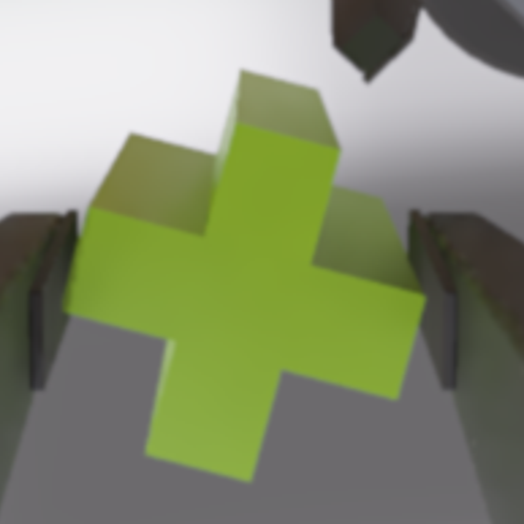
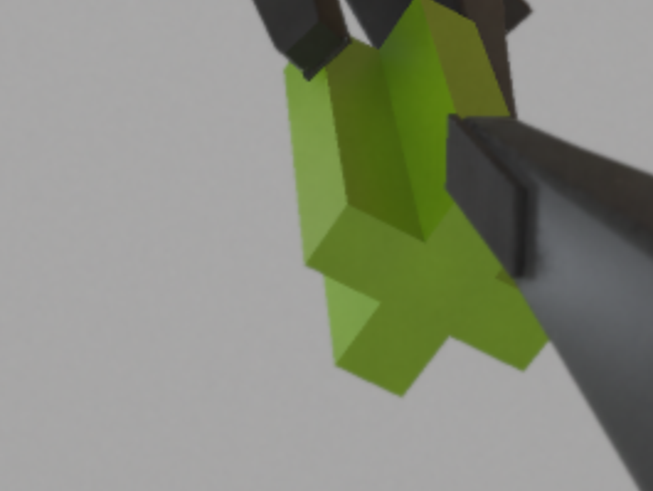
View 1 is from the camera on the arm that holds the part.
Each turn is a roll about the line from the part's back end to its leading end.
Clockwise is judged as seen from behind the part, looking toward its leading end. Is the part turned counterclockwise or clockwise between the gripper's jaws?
clockwise
